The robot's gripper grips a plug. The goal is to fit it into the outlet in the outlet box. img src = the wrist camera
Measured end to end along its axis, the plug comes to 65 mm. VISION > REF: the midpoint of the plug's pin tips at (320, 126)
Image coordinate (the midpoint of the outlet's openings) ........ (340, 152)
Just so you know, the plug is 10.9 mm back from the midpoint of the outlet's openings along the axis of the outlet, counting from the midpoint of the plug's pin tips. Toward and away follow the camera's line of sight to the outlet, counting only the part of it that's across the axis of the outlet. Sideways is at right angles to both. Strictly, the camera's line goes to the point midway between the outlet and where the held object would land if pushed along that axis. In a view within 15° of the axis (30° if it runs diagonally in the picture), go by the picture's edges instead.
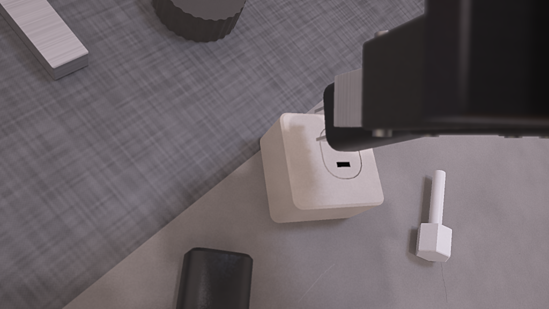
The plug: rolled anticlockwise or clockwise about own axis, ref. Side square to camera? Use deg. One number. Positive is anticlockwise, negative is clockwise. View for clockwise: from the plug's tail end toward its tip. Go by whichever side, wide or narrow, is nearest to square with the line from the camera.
-19

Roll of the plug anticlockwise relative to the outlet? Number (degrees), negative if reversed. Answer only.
0

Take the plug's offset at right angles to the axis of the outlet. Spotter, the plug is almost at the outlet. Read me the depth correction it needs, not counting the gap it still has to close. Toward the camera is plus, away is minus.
-8 mm

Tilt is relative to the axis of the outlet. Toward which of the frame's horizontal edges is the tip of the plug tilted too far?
Toward the top edge

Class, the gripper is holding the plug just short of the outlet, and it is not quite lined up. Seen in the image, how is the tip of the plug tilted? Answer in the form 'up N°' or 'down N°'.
up 12°

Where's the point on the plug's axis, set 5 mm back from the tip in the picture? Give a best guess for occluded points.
(326, 123)

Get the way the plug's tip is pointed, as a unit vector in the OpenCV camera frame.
[-0.42, 0.12, 0.90]

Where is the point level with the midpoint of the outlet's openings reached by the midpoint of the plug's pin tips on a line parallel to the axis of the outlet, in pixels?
(310, 135)

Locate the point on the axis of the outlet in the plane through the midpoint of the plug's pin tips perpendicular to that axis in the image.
(353, 143)
